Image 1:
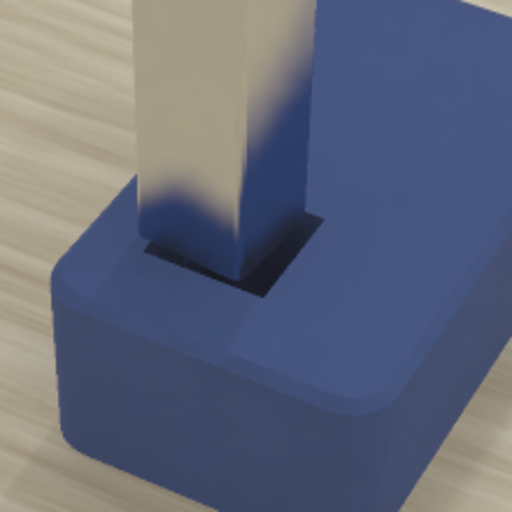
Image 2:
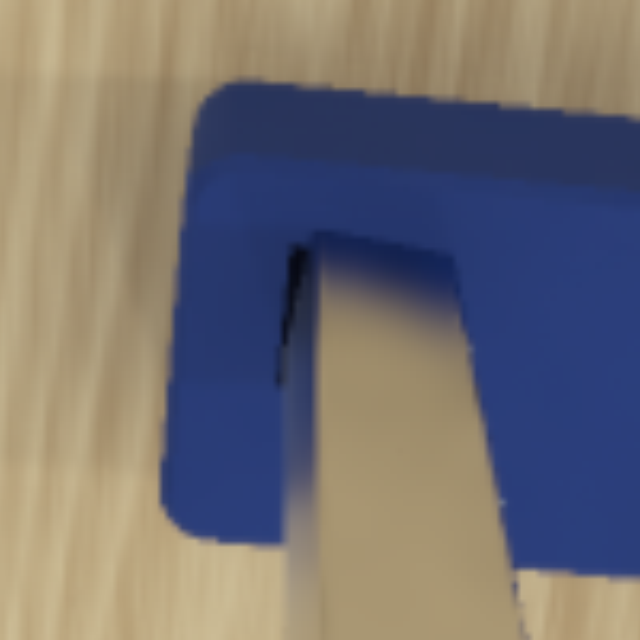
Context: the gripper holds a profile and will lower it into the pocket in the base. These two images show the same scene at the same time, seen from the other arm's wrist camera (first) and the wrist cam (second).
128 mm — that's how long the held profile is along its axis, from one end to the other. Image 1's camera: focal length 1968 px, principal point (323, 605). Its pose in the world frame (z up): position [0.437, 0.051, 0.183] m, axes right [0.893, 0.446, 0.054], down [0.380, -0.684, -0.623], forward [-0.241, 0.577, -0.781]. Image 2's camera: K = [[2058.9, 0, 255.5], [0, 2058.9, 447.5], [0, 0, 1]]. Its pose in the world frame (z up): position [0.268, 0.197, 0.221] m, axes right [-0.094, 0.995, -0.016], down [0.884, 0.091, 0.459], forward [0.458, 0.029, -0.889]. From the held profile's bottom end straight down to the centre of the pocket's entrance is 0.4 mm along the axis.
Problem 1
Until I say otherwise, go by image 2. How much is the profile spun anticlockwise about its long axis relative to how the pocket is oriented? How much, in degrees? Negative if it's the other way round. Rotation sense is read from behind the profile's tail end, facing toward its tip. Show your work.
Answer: Across its tip, its midline runs from (297, 294) to (440, 322)
Matched to the pocket, that would run from (296, 301) to (441, 315)
So it's rolled about 6° clockwise
Final answer: -6
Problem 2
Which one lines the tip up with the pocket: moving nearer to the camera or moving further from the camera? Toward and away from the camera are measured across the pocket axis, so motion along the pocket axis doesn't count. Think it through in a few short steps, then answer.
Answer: Image 2: tip at (369, 308), pocket at (361, 324)
Image 1: tip at (222, 224), pocket at (234, 235)
Let g be the gap along the axis, d the offset away from image 2's camera, and s the offset to the right in image 2
s ≈ 0.9 mm
In image 2 it looks -1.6 mm out along the axis: 0.41 g + 0.91 d = -1.6
In image 1 it looks 1.2 mm out along the axis: 0.76 g - 0.18 d + 0.63 s = 1.2
Solving: g = 0.4 mm, d = -1.9 mm
Final answer: further
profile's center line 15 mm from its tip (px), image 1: (223, 122)
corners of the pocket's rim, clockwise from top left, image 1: (207, 175), (325, 219), (263, 298), (142, 251)
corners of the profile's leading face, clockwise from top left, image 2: (312, 227), (457, 255), (423, 386), (282, 359)
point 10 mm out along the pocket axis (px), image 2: (364, 365)
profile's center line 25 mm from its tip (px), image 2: (378, 415)
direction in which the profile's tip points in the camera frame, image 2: [0.01, -0.45, 0.89]
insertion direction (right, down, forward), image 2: [0.02, -0.46, 0.89]
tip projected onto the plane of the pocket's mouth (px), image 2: (368, 306)
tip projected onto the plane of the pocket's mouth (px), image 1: (222, 226)
